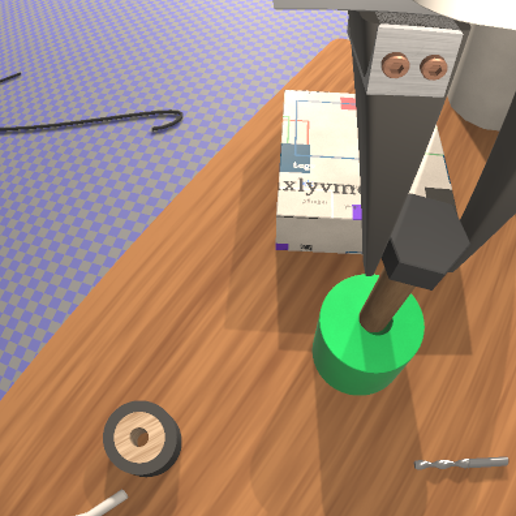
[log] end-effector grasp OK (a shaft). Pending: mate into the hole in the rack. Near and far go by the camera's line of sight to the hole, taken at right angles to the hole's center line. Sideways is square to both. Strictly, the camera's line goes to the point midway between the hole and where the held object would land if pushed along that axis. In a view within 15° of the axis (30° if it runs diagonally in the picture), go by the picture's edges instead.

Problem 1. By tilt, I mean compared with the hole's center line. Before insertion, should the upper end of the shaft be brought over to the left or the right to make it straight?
left
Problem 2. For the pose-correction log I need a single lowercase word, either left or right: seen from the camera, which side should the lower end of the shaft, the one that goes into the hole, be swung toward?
right
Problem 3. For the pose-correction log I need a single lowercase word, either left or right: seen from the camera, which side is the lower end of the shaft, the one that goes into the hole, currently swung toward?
left
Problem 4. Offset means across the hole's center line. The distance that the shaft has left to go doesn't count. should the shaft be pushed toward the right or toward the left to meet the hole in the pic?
toward the right
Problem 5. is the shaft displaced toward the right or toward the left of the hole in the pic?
toward the left
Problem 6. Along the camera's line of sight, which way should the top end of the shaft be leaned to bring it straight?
Away from the camera
